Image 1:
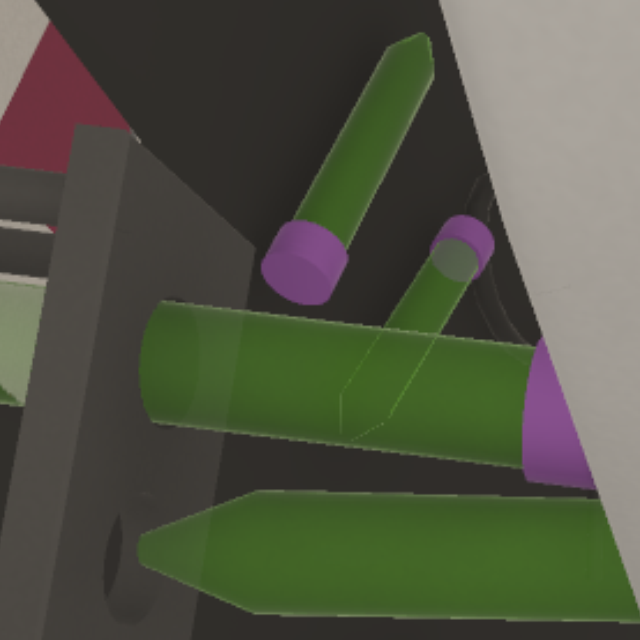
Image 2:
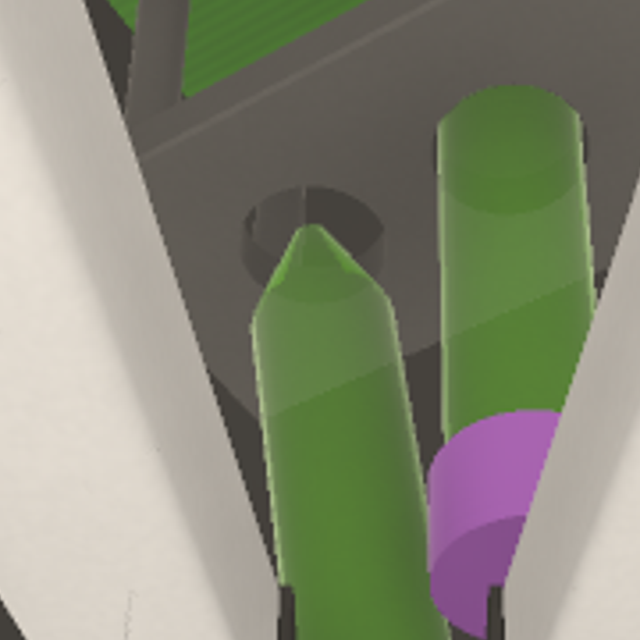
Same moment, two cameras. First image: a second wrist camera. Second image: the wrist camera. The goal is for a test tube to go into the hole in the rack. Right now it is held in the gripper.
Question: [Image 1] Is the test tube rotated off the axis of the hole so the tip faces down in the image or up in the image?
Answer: down
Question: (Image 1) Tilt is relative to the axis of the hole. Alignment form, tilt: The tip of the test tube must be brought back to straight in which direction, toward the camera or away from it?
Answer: The tip must be brought back 4° away from the camera.
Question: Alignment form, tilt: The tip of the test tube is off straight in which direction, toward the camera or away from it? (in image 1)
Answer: The tip is off straight by 4° toward the camera.
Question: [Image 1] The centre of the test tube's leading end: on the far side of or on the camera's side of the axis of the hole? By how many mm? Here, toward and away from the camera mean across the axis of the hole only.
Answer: 1.8 mm to the camera's side
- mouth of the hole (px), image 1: x=137, y=559
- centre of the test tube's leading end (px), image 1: x=143, y=549
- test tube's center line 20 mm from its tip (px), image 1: x=351, y=554
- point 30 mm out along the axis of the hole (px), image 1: x=438, y=596
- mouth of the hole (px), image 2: x=313, y=247
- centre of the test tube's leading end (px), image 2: x=310, y=238
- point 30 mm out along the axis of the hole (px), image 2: x=304, y=500
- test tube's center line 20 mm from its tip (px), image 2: x=334, y=401
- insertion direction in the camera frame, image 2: [0.00, -0.84, 0.54]
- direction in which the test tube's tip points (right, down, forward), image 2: [-0.12, -0.83, 0.54]
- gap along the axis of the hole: 1.3 mm
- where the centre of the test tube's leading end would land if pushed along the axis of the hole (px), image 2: x=311, y=228
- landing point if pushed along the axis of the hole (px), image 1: x=130, y=547
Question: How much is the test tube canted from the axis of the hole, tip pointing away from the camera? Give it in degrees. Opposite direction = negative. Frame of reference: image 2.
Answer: +1
